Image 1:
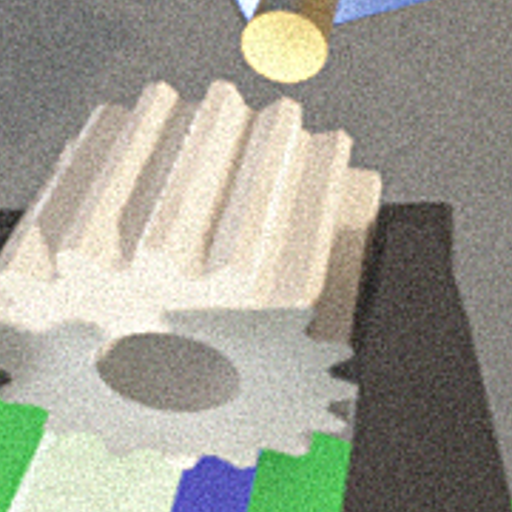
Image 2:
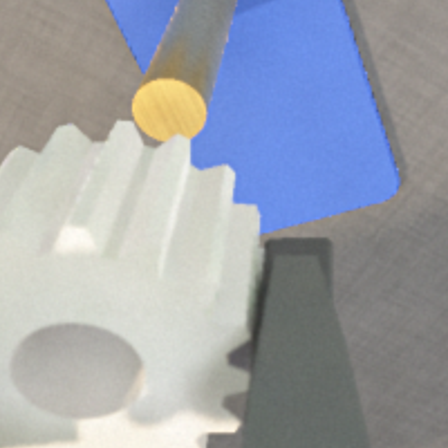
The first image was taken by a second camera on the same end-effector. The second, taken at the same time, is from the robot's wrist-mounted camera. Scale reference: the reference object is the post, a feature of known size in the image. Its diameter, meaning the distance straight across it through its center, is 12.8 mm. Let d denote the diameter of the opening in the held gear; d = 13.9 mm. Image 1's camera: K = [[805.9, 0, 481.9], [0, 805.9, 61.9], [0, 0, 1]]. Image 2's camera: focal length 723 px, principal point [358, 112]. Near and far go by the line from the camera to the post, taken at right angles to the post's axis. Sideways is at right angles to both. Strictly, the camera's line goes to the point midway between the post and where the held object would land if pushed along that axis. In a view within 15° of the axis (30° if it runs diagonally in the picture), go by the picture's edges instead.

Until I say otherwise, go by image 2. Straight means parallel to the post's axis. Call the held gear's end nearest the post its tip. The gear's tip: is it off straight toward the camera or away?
Away, by 4°.
